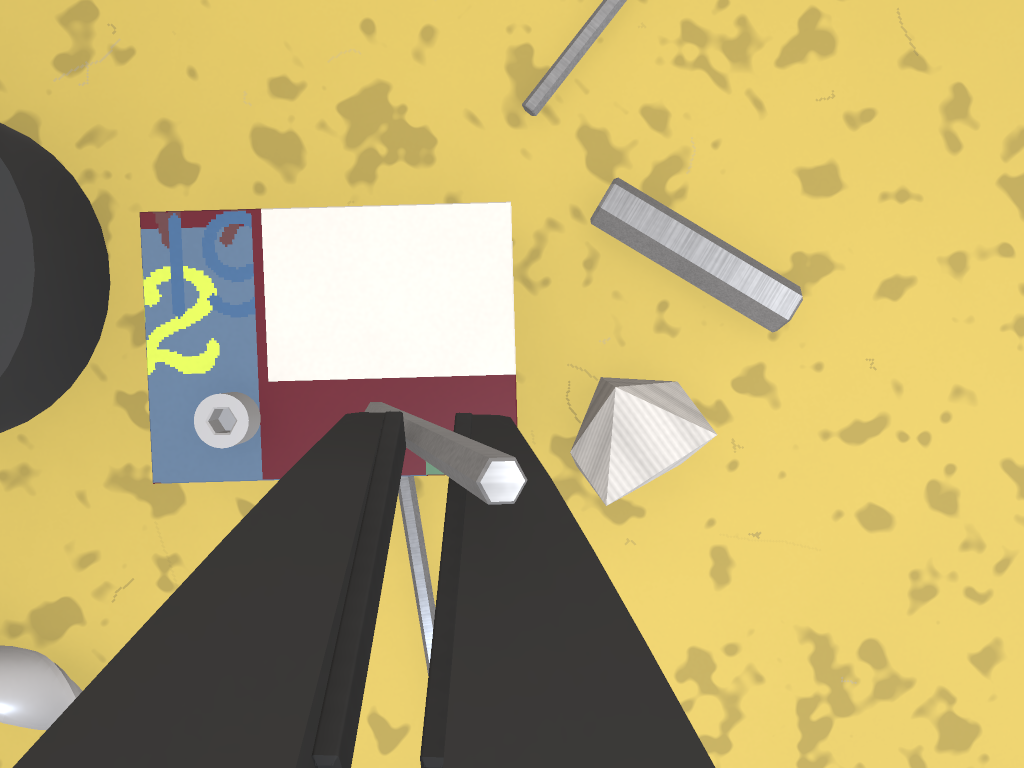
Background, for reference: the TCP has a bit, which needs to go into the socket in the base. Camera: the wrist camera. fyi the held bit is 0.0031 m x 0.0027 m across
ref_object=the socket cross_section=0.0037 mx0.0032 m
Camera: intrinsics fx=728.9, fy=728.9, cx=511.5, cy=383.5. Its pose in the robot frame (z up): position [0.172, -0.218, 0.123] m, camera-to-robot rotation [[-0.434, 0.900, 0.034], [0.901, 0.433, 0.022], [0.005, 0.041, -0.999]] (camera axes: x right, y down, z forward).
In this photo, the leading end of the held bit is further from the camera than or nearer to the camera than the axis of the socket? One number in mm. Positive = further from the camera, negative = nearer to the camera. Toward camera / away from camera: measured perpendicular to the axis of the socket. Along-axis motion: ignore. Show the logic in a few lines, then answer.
Tip at (375, 412), socket at (221, 421)
Gap along the axis ≈ 0.5 mm
Pushed straight in, it lands at (376, 411)
Its miss has a component of 151.0 px nearer to the camera
Scale that way ≈ 7.45 px/mm
Offset = 151.0 / 7.45 = 20.3 mm
=> -20.3

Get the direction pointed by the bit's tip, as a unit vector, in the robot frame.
[0.14, -0.26, -0.96]

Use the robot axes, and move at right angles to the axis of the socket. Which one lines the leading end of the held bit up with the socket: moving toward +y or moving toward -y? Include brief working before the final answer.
Move toward the bottom of the picture ≈ -4.7 mm, along [0.74, 0.67, 0.00]
Move further from the camera ≈ 20.3 mm, along [0.67, -0.74, 0.00]
y: -4.7 × 0.67 + 20.3 × -0.74 = -18.2 mm
=> -y

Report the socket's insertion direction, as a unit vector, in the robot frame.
[0.00, 0.00, -1.00]

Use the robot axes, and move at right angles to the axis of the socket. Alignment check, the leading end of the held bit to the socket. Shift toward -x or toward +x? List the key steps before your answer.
Move toward the bottom of the picture ≈ -4.7 mm, along [0.74, 0.67, 0.00]
Move further from the camera ≈ 20.3 mm, along [0.67, -0.74, 0.00]
x: -4.7 × 0.74 + 20.3 × 0.67 = 10.1 mm
=> +x

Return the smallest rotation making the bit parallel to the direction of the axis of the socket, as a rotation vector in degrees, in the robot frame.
[15, 8, 0]

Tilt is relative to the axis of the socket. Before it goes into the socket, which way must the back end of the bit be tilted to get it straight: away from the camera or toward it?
The back end must be tilted 17° away from the camera.

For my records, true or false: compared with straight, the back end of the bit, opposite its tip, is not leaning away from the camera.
True

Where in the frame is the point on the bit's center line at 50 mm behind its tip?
(465, 461)

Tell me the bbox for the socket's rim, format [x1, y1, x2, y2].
[208, 408, 234, 433]

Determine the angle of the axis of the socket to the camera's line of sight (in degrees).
22°

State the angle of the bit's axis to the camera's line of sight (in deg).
8°

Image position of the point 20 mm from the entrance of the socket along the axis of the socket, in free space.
(147, 438)

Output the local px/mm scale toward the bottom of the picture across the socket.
7.5

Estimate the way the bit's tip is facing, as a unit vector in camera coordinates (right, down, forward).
[-0.30, -0.03, 0.95]

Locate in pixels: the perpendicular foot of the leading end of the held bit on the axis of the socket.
(219, 421)

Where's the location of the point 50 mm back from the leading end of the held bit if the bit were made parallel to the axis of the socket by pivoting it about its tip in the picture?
(235, 473)
